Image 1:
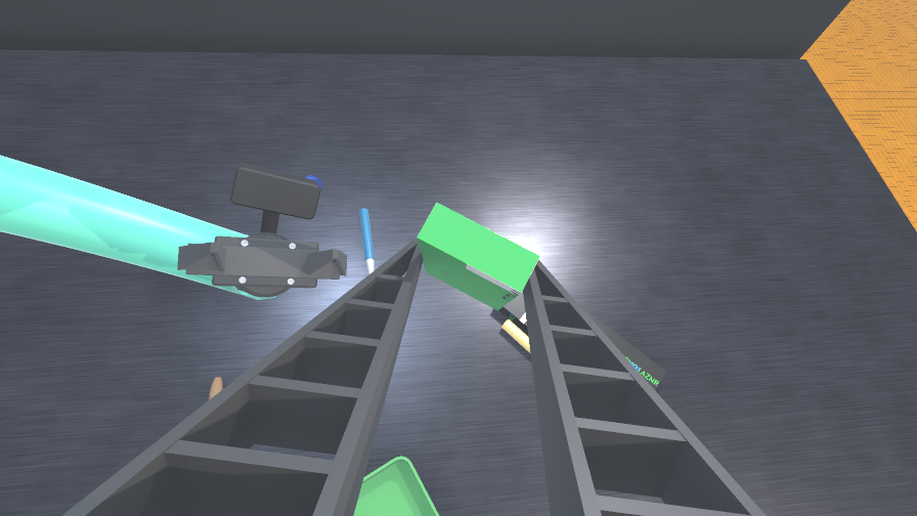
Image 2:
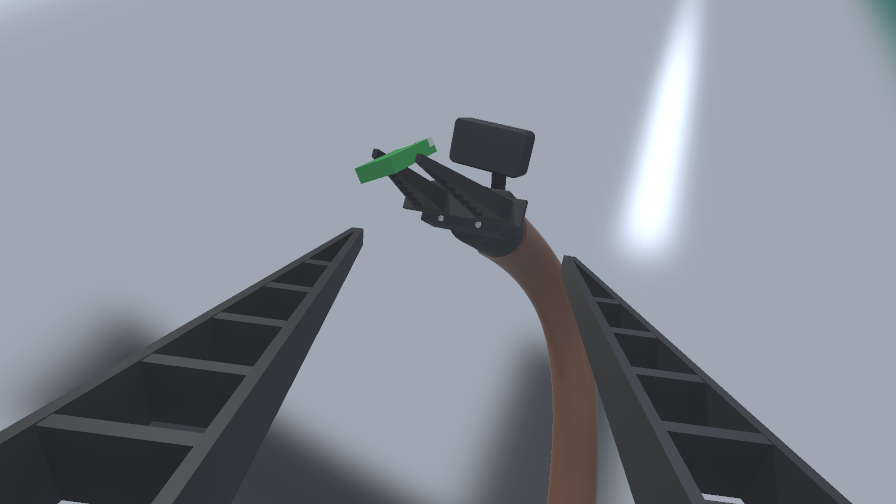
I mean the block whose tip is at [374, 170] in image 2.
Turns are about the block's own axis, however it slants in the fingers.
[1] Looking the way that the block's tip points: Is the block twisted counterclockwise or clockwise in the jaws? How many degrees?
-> 20.6° clockwise
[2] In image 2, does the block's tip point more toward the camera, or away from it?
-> Toward
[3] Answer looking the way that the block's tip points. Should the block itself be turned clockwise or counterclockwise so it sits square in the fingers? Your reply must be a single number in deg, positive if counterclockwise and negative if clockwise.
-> 20.6
